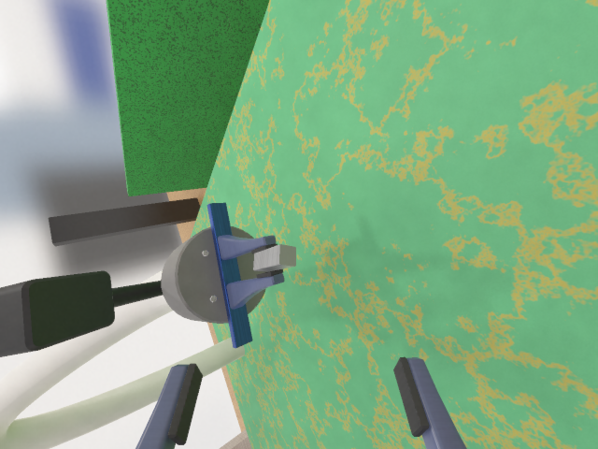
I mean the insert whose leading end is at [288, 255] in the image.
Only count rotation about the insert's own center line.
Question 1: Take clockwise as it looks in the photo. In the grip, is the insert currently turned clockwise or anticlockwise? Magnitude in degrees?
17 degrees clockwise
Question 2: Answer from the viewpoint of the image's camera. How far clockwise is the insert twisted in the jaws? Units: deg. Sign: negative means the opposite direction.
17
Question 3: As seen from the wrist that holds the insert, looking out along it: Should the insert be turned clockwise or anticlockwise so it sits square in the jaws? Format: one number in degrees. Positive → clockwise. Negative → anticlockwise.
17
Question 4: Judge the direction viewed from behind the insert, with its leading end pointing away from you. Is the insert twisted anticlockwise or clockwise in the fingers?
anticlockwise
